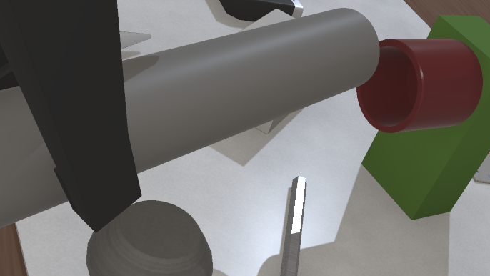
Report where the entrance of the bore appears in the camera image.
(387, 86)

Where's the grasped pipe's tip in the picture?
(345, 48)

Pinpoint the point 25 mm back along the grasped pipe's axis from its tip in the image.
(297, 63)

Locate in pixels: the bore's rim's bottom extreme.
(387, 126)

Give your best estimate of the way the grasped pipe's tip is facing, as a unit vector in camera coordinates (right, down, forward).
[0.63, -0.33, 0.71]

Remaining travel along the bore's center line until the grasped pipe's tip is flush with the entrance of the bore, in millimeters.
14.5 mm

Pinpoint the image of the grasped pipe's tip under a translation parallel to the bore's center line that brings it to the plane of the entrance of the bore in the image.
(378, 48)

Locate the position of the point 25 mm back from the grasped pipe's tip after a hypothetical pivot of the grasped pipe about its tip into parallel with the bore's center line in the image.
(282, 49)

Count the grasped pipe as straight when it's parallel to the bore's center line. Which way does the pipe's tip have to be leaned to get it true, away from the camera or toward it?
Toward

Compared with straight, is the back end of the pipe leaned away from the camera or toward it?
Toward the camera

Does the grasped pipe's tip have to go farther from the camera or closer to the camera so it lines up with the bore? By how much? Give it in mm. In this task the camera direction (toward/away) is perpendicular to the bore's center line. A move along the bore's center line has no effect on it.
4.0 mm closer

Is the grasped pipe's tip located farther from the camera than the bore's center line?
Yes
